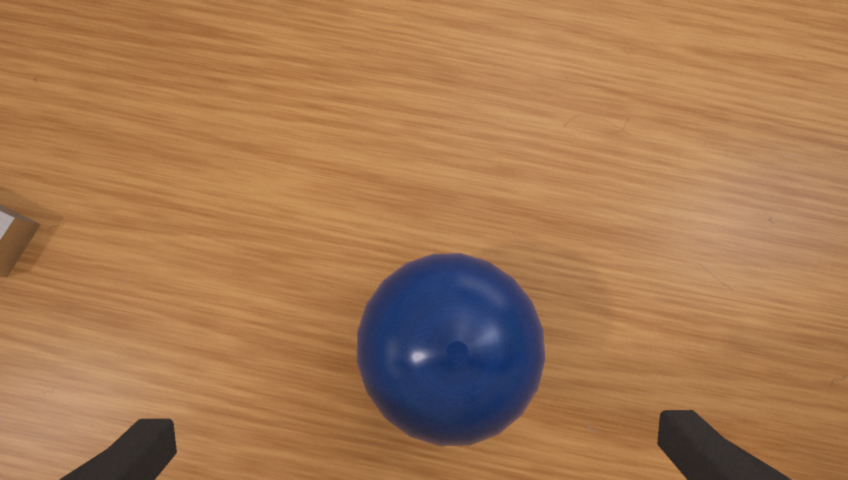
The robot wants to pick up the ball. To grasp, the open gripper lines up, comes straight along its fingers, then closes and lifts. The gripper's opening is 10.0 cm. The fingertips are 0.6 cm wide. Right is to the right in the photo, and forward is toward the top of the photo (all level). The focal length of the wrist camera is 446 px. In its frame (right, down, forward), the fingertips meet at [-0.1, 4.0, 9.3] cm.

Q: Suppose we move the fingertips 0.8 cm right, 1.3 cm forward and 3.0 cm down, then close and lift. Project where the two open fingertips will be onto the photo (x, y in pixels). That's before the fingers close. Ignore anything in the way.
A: [267, 357] and [625, 352]

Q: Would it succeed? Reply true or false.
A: true
